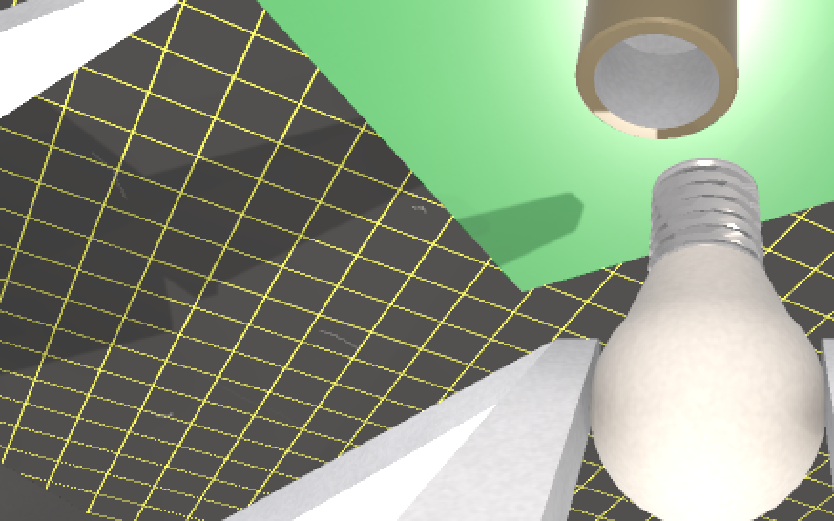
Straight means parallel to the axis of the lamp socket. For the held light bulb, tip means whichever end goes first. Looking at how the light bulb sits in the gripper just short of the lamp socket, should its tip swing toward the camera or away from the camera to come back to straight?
Its tip should swing 2.1° away from the camera.
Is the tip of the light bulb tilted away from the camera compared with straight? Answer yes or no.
no
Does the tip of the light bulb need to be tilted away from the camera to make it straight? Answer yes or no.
yes
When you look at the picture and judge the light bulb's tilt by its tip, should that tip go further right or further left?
The tip should go further right.
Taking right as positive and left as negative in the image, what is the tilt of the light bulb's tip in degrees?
-2.0°
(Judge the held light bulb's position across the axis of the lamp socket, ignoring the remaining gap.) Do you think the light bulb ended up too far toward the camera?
No
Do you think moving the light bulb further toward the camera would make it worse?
No
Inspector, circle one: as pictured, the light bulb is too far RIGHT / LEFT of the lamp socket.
Right
